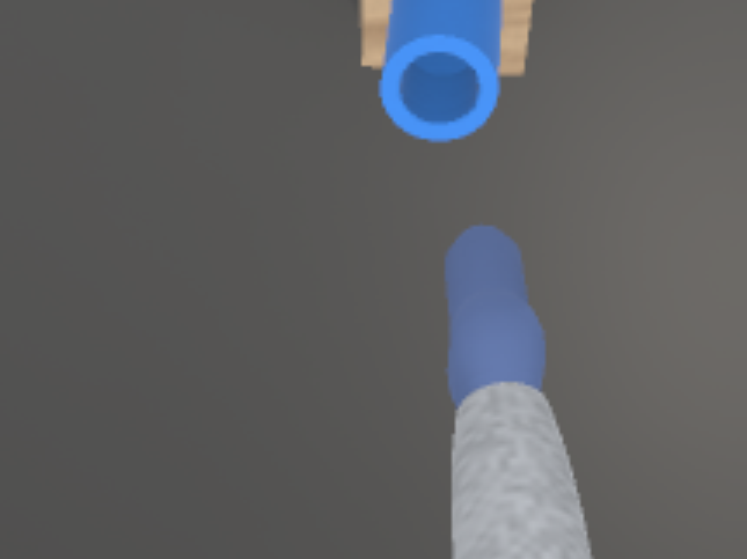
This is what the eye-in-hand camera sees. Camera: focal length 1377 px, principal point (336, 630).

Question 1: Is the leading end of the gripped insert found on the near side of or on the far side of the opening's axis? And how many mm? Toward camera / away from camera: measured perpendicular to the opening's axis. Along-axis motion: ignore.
0.8 mm to the far side

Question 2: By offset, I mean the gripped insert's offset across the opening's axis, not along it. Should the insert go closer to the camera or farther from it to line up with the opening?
Closer

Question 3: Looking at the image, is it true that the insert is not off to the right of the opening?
No

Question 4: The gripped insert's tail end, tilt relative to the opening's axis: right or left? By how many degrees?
7° right

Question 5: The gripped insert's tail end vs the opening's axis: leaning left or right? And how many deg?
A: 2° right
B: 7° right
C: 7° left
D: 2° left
B
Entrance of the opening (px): (439, 89)
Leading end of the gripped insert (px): (480, 245)
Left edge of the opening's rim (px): (399, 87)
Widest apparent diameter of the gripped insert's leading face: 51 px
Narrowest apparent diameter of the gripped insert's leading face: 39 px
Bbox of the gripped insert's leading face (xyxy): [455, 224, 505, 264]
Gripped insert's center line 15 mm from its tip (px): (500, 401)
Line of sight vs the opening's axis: 33°
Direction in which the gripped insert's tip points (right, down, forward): [-0.03, -0.82, 0.58]

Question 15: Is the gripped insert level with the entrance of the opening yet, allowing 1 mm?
No
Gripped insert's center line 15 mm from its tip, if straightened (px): (471, 401)
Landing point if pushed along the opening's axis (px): (488, 101)
